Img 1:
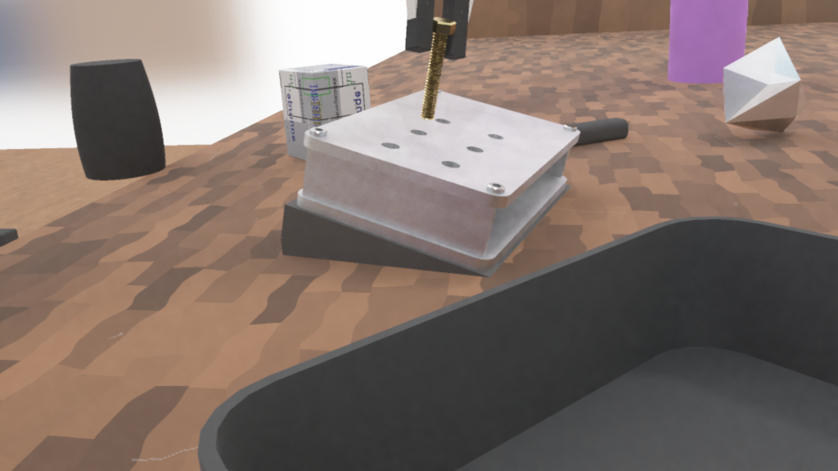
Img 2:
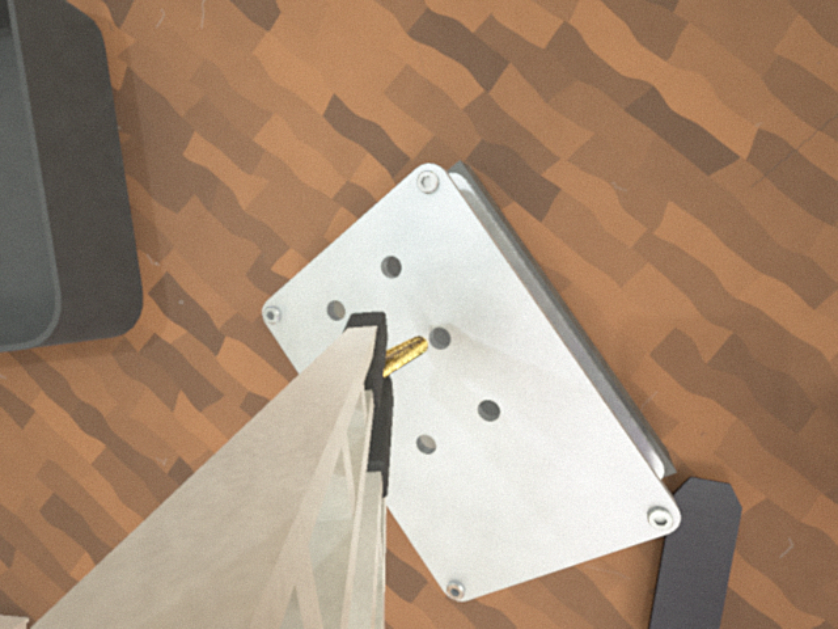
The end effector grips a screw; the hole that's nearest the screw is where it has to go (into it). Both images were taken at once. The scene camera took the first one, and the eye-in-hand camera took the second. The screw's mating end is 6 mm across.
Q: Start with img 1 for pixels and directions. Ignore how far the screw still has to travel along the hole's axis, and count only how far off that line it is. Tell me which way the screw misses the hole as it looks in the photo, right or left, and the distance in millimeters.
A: Right, 2 millimeters
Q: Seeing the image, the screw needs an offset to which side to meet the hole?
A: The left
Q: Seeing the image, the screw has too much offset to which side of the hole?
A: The right
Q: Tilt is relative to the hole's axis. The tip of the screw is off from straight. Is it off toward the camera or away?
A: away
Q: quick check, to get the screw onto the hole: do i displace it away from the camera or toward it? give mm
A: away from the camera, 3 mm
